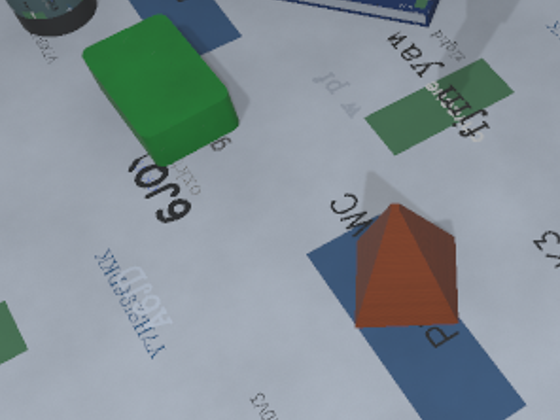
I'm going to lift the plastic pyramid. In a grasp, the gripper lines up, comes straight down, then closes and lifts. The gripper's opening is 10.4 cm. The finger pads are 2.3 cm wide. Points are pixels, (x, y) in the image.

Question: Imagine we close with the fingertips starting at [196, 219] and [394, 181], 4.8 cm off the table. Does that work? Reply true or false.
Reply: false
